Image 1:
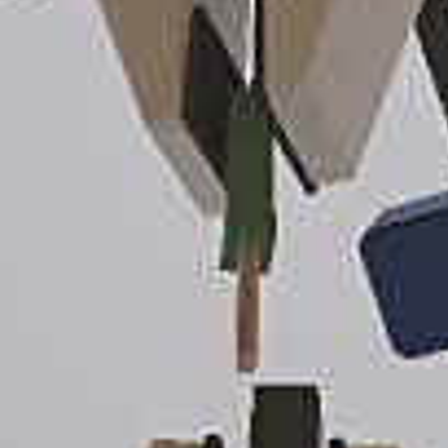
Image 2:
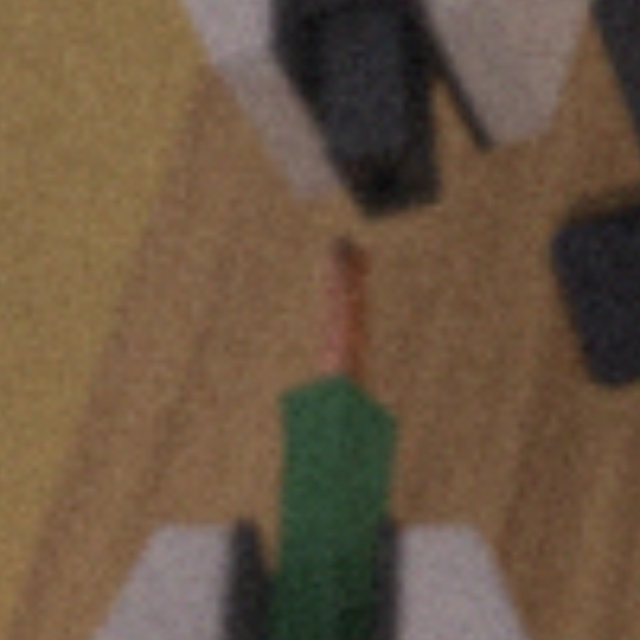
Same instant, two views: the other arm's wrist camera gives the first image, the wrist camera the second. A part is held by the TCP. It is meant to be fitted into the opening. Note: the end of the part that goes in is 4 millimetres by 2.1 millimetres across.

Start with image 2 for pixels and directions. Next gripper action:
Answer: Tilt the part's back end 4° right, pivoting on its tip. Twist it 13° clockwise, as seen from its back end. Move the part 3 mm right and 4 mm to the near side. Then push it straight in.
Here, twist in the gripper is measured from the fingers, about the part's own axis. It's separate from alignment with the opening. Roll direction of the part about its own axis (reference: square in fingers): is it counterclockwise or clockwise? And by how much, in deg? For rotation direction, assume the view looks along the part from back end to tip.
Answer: Can't tell exactly from this view: probably between 1° counterclockwise and 40° counterclockwise. I'd look again from closer, or from another side.
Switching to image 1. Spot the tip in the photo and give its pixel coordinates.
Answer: (246, 363)
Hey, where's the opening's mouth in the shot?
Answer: (289, 403)
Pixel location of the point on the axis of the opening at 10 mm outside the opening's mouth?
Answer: (295, 320)
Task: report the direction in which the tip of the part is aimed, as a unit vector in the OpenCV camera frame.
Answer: [0.07, 0.63, -0.77]
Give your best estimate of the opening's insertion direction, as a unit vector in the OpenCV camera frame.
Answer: [0.00, 0.63, -0.77]
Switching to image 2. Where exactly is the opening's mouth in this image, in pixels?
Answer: (384, 183)
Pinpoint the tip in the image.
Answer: (348, 250)
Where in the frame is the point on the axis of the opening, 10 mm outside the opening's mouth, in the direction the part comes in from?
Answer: (390, 289)
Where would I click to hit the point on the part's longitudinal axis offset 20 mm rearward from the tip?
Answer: (336, 481)
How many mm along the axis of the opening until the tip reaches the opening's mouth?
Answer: 3 mm
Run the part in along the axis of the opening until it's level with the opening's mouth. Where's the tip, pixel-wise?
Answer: (348, 224)
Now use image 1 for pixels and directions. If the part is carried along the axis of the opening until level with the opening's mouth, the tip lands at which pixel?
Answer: (243, 385)
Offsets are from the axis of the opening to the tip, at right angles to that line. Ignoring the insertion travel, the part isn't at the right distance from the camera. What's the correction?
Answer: Move it farther from the camera.
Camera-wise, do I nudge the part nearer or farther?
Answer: farther
